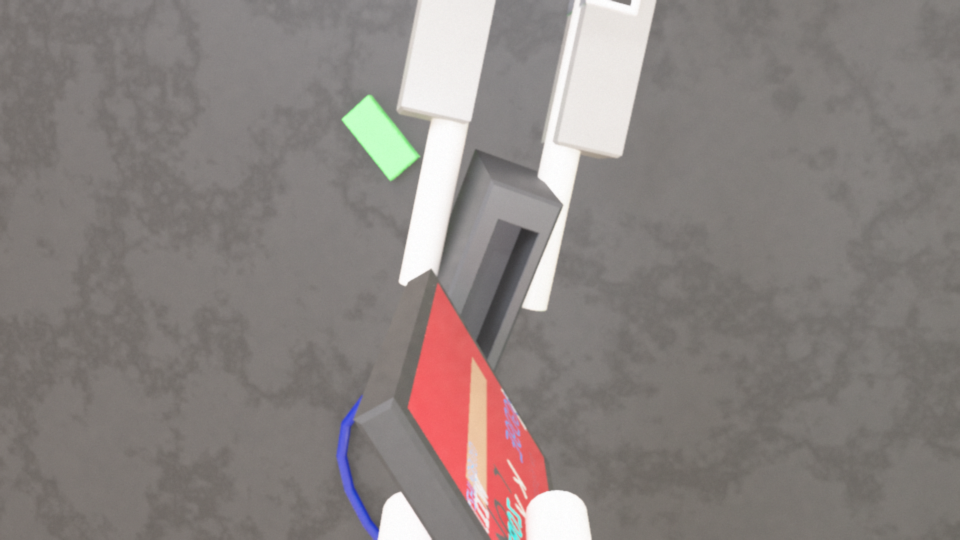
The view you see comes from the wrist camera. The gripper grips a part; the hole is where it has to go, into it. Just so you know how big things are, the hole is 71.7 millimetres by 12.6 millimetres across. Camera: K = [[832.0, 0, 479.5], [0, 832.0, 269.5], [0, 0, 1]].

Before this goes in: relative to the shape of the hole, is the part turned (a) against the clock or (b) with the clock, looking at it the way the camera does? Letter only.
a
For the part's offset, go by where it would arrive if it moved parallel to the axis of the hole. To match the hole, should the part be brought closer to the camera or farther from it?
Closer
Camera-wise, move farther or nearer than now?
Nearer
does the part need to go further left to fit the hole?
no
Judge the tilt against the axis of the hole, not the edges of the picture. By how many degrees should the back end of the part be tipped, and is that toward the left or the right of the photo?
5°, toward the right.
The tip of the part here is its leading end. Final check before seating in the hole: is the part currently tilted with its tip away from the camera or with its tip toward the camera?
It is tilted with its tip 7° away from the camera.
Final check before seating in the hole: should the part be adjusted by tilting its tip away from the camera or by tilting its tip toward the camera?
It should be adjusted by tilting its tip 7° toward the camera.
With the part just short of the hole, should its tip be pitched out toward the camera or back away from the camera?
Out toward the camera
